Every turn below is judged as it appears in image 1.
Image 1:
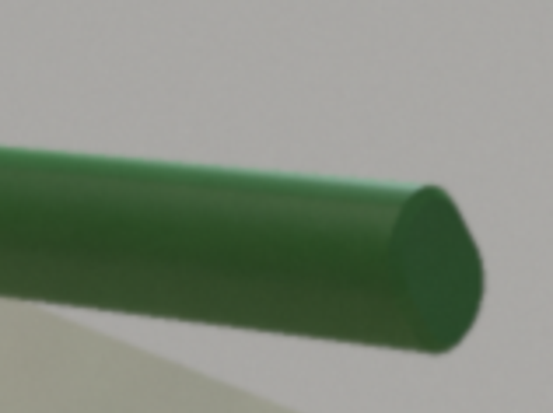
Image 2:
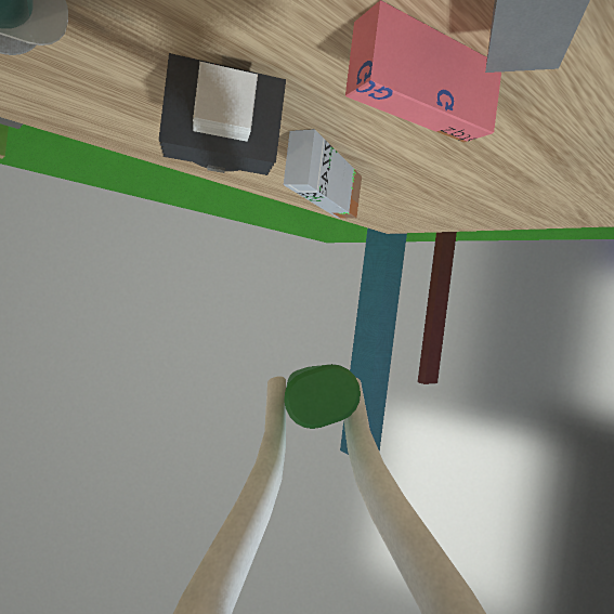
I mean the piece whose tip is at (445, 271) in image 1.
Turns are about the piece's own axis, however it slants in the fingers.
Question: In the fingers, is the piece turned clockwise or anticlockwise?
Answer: clockwise
